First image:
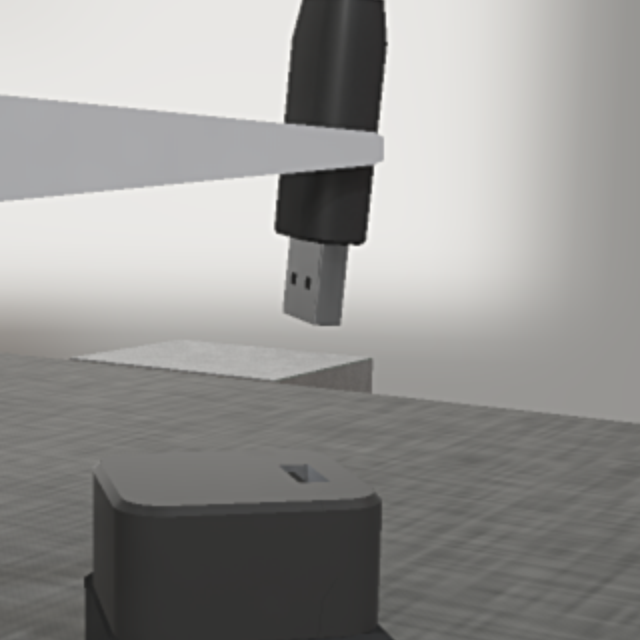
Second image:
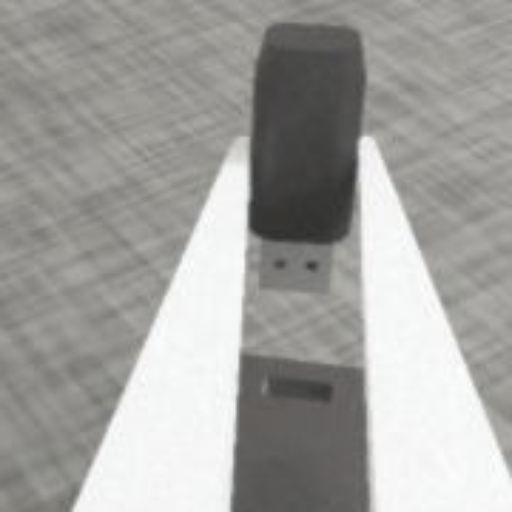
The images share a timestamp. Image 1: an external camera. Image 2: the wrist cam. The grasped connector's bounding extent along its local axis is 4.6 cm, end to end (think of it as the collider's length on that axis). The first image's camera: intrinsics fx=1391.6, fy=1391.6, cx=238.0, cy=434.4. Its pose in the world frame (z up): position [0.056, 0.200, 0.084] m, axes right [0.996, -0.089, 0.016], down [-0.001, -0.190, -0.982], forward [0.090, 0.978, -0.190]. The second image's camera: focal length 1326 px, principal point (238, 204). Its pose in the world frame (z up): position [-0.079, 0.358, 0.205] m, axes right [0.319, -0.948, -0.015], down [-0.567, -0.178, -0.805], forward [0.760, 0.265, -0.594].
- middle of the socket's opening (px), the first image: (303, 473)
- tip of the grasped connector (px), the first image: (310, 319)
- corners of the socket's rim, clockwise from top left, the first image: (278, 465), (308, 464), (330, 481), (298, 482)
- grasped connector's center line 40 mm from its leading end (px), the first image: (338, 43)
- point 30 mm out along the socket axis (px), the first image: (308, 275)
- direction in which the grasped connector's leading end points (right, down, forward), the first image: [-0.09, 0.97, 0.22]
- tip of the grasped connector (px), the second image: (294, 285)
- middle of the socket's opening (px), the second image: (297, 388)
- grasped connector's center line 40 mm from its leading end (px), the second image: (310, 73)
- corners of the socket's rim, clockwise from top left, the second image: (266, 375), (334, 383), (330, 402), (261, 394)
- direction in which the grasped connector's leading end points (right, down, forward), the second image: [-0.04, 0.84, 0.55]
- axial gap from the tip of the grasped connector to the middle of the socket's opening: 23.3 mm
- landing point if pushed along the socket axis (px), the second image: (292, 385)
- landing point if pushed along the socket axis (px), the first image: (306, 471)
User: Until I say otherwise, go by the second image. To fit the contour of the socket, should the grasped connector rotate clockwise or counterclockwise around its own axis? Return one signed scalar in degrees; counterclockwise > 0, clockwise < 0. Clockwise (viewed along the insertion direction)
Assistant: -8.3
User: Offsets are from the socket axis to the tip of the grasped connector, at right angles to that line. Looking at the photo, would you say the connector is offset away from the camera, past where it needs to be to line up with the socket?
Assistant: Yes
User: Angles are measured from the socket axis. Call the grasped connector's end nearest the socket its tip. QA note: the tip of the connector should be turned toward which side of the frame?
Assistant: Right
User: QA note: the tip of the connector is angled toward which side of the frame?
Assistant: Left
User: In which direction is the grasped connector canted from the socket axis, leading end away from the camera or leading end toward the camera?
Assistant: toward
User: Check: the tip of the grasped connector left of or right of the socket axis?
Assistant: left
